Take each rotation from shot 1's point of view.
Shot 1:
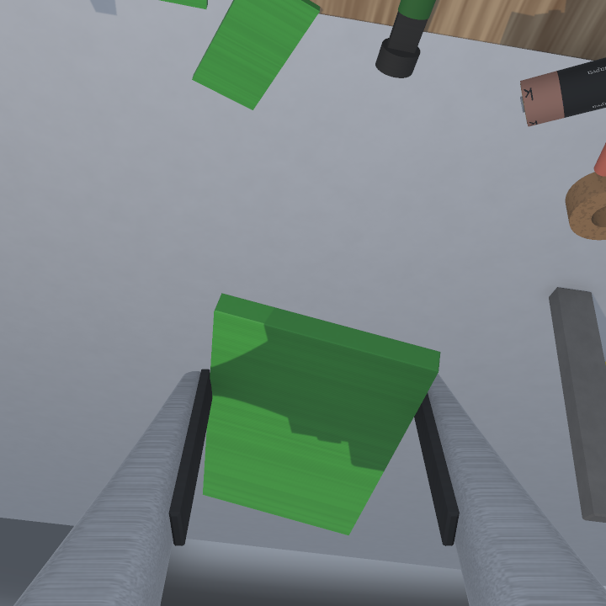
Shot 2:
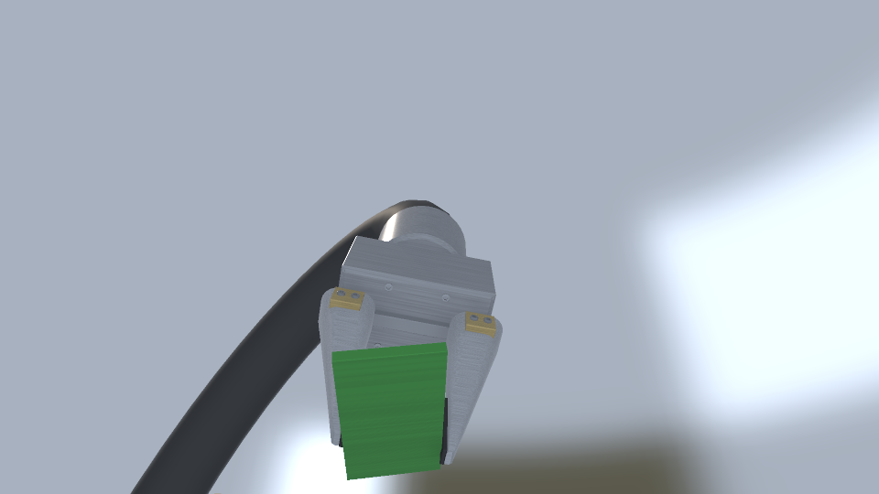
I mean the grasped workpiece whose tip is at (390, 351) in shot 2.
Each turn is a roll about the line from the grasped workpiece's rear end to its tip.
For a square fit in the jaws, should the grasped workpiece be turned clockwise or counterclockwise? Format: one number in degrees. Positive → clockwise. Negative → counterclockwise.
-13
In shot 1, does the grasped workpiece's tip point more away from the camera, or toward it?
Away
